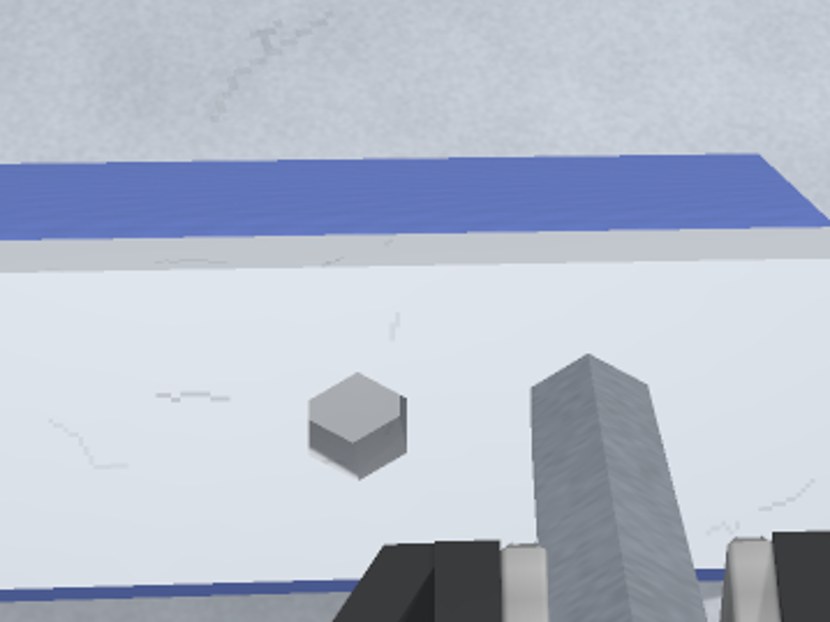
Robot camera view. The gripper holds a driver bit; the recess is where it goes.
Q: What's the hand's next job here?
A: Tilt the driver bit's rear end 5° right and 3° to the far side, pivoting on its tip. Shift the driver bit 13.1 mm left and 7.8 mm to the far side. Then push it straight in.
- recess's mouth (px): [357, 426]
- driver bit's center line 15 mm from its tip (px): [602, 502]
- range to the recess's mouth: 16.4 cm
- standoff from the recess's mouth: 34.7 mm
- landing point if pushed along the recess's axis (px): [517, 262]
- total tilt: 6°
